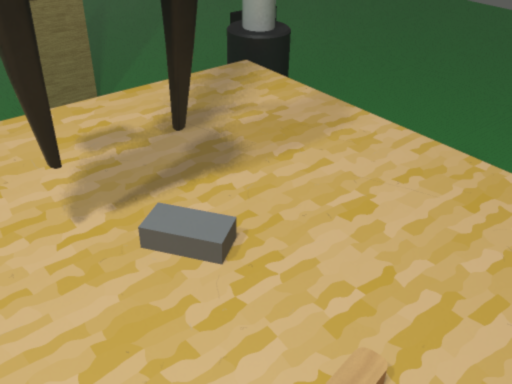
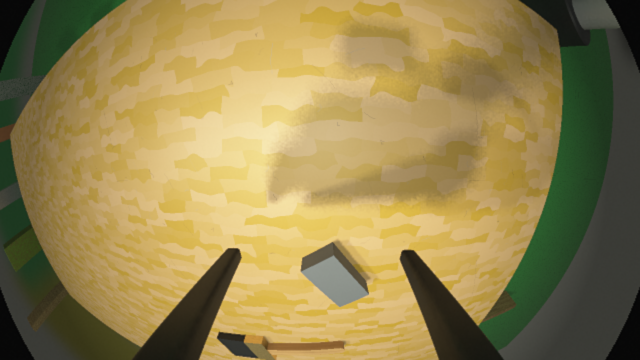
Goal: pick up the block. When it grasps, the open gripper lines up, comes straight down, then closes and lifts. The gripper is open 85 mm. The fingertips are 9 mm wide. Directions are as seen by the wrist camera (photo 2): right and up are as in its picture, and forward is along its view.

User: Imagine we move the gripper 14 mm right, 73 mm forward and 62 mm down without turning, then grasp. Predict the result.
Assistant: It slips out as the fingers close.

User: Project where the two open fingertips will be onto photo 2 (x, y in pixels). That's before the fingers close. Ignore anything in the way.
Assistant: [289, 289] and [380, 288]

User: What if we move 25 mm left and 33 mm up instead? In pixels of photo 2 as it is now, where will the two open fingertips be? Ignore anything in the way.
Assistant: [197, 192] and [356, 195]

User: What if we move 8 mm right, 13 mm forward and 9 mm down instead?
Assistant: [262, 261] and [403, 260]

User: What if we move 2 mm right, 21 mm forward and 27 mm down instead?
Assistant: [259, 281] and [387, 281]

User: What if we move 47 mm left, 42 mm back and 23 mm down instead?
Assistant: [135, 308] and [307, 351]

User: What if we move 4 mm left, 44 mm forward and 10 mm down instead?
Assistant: [257, 246] and [372, 248]

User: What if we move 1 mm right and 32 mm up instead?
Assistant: [239, 195] and [405, 196]

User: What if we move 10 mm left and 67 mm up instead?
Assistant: [222, 129] and [383, 127]
